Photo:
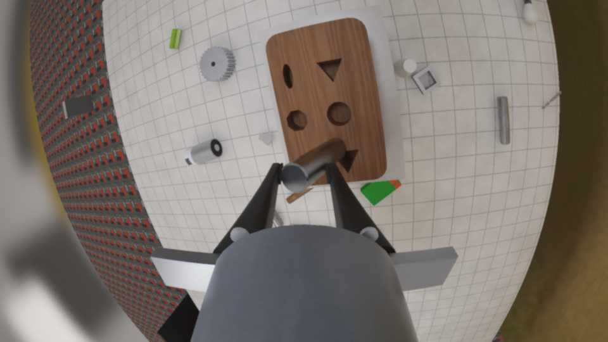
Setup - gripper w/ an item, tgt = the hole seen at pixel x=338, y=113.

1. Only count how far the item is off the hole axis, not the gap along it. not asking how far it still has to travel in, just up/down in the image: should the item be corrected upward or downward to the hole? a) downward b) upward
b
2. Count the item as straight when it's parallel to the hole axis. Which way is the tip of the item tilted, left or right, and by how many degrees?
Right, 13.0 degrees
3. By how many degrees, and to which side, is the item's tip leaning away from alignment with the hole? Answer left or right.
13.0 degrees, right
